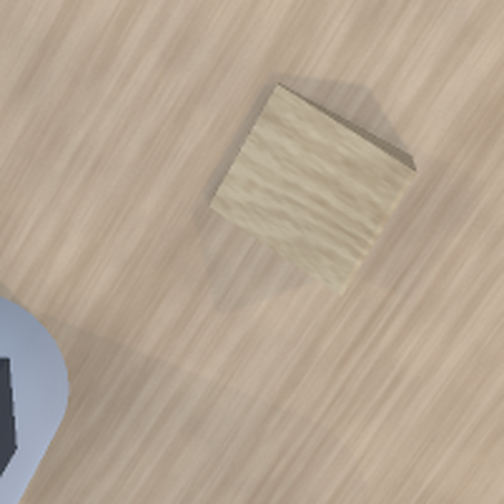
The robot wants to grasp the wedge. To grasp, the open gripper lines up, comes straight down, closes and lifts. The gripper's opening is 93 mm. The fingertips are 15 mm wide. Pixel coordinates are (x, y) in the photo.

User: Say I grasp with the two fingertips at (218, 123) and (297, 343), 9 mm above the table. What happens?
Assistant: It slips out of the fingers as they lift.
